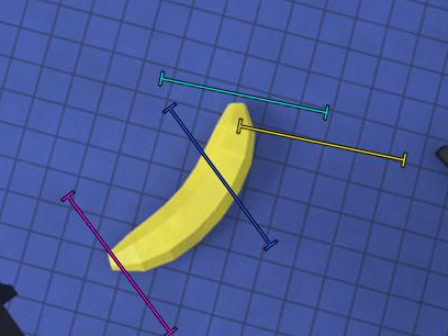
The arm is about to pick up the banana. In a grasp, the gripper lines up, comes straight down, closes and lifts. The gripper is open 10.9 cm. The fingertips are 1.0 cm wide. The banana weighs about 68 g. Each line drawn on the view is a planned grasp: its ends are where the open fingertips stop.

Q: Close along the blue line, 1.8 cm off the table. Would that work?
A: No.
